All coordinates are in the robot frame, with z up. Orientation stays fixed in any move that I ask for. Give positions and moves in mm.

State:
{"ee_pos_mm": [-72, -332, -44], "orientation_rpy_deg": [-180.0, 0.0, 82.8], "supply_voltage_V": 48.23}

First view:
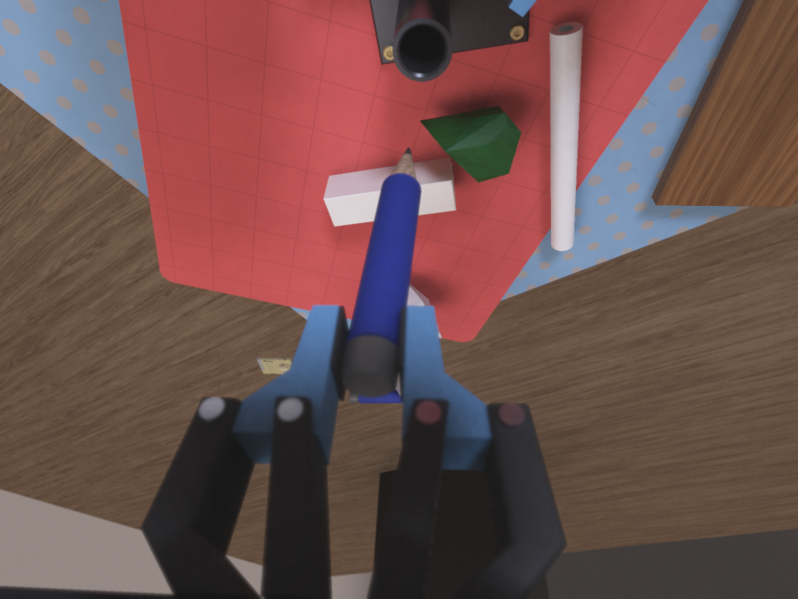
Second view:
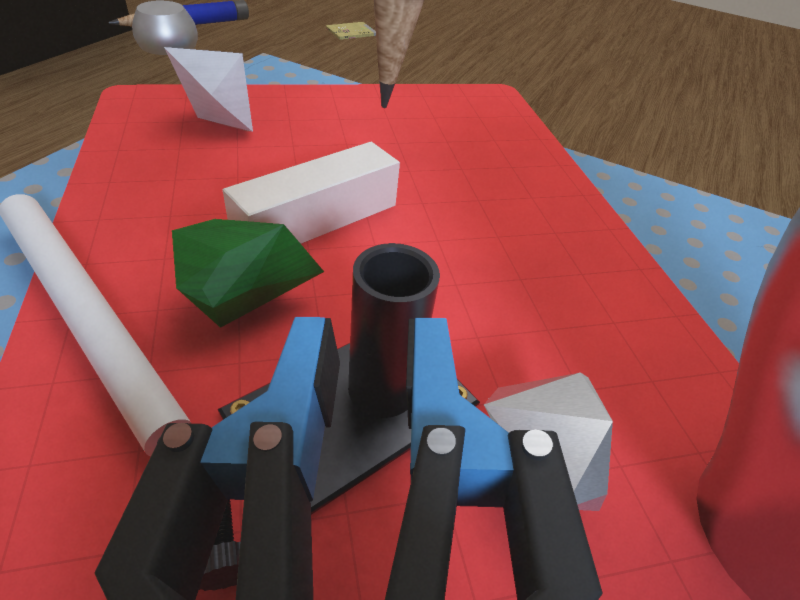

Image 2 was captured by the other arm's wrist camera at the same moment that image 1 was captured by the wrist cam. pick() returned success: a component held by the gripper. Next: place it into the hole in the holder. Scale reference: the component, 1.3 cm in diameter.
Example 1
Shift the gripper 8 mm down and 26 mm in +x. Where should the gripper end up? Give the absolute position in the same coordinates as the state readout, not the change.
[-46, -332, -52]

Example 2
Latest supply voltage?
48.23 V
